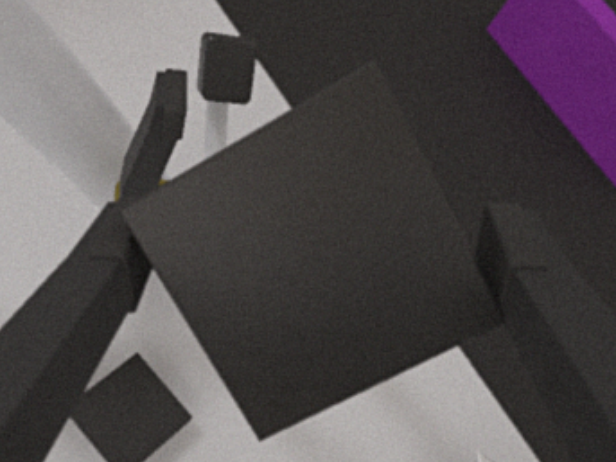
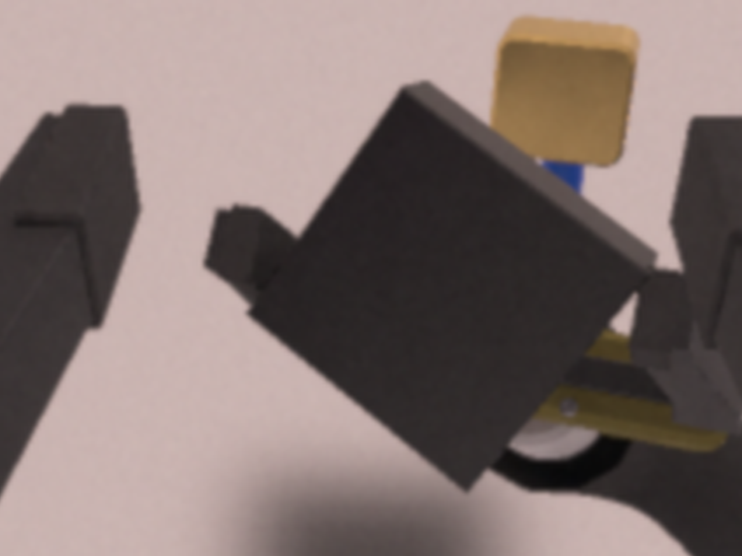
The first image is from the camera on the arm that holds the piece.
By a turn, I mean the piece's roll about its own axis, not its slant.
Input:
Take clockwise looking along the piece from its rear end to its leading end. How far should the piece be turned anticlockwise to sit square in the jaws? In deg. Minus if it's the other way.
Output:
-30
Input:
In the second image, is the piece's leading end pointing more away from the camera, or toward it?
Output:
Toward
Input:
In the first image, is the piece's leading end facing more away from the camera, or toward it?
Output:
Away
